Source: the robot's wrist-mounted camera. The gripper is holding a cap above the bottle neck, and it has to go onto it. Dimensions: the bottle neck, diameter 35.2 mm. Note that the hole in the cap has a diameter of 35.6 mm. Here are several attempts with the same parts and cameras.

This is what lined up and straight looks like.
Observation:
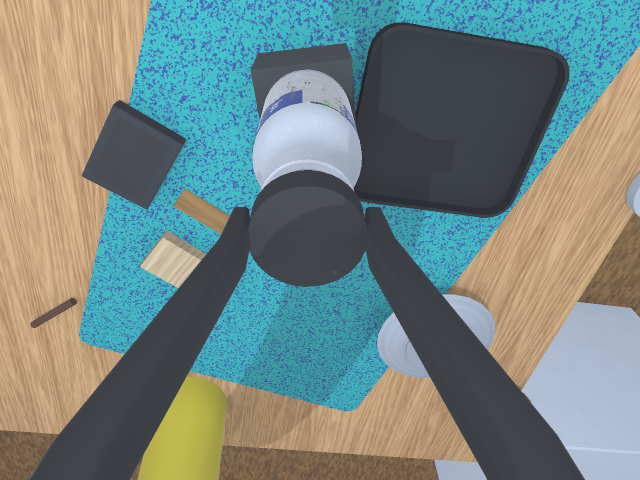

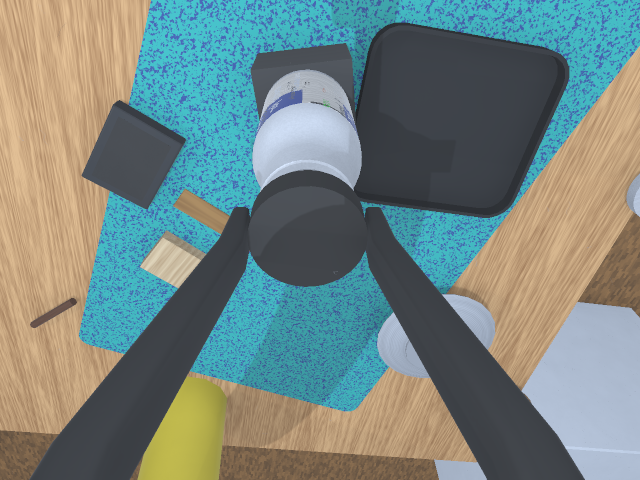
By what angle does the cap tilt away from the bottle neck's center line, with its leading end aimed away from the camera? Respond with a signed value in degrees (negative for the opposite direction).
0

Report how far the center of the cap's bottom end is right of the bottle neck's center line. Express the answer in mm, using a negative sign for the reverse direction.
0.0

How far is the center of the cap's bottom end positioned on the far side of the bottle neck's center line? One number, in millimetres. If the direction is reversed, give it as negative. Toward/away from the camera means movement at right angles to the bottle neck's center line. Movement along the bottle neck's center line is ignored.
0.0

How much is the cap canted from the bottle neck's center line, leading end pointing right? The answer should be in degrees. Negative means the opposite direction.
-1

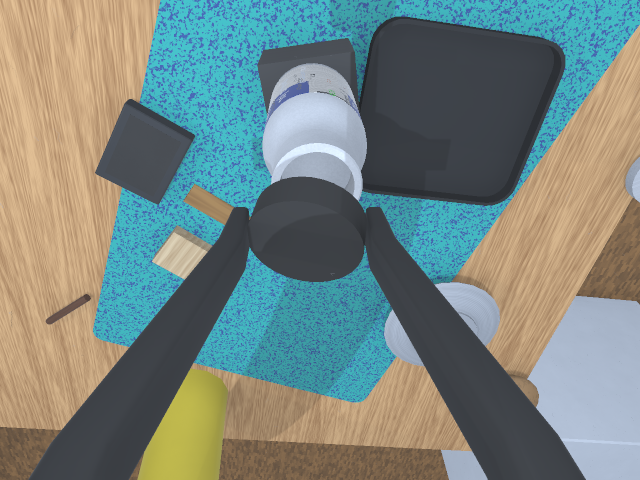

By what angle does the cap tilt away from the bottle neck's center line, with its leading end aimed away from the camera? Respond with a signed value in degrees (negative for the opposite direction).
-14

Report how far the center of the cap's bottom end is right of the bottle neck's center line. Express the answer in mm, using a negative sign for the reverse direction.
-2.8

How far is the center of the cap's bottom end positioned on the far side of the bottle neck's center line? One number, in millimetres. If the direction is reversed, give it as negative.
0.9

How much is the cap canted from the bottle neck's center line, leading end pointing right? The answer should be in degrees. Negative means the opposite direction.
11

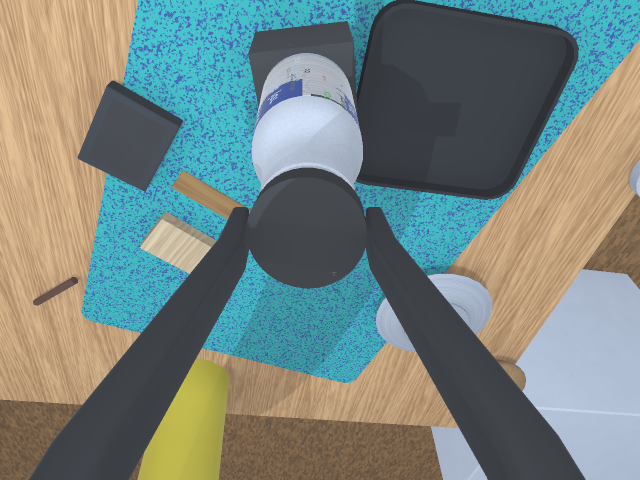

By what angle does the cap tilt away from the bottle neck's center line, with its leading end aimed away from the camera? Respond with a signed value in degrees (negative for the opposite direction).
14

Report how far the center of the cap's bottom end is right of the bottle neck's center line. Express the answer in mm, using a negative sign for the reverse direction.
0.2

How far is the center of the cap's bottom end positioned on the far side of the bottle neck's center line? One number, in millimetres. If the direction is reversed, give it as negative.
0.0

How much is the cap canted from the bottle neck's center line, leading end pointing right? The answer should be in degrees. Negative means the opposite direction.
4
